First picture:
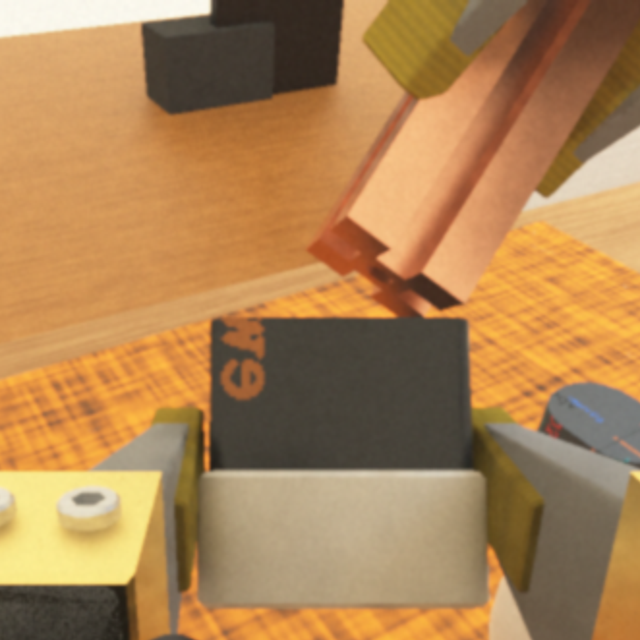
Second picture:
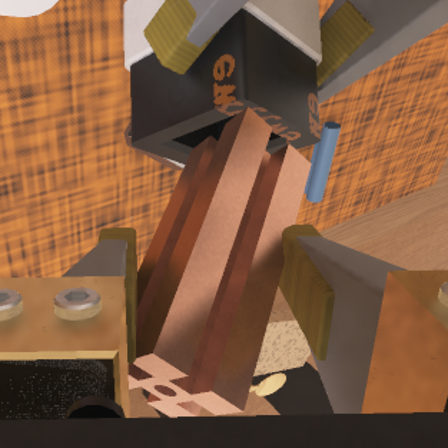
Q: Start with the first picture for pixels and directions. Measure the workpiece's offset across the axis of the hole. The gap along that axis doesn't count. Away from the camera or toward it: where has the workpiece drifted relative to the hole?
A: Toward it

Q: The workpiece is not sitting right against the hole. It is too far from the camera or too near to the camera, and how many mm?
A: Too near to the camera, by 10 mm.

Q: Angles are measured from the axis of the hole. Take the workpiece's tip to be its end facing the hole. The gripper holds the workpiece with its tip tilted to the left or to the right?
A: The tip is tilted to the left.

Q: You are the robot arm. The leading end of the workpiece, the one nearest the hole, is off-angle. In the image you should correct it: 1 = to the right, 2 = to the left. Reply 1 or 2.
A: 1

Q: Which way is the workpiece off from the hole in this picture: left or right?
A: right

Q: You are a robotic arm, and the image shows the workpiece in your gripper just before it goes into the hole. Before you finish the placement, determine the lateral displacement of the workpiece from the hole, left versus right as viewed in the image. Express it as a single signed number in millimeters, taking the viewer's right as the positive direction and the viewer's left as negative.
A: +8 mm

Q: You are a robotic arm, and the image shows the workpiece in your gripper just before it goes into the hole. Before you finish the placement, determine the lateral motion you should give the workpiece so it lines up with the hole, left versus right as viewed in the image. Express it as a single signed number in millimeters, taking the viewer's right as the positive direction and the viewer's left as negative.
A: -8 mm
